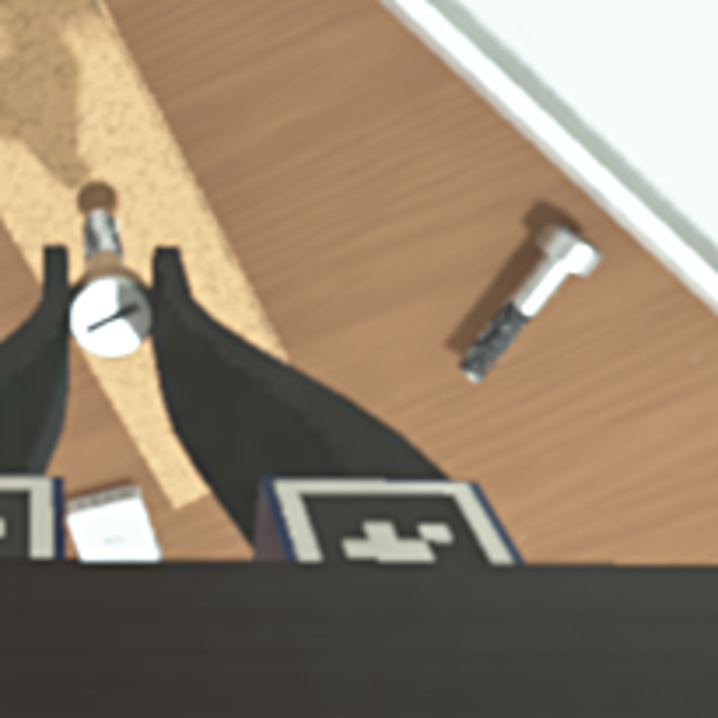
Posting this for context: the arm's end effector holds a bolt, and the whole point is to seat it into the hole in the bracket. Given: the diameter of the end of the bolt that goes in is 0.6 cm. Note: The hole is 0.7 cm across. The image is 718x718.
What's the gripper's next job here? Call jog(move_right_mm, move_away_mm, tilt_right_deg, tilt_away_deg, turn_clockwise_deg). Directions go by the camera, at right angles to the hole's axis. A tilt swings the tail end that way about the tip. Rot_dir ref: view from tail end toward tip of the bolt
jog(0.0, 0.0, 0, 0, 0)
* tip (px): (100, 227)
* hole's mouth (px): (96, 200)
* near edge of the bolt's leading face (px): (97, 210)
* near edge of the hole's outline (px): (94, 181)
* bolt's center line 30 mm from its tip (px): (110, 309)
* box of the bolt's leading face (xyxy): [81, 210, 118, 244]
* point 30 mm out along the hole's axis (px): (105, 273)
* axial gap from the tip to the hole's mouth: 12.1 mm
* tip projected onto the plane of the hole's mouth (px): (96, 200)
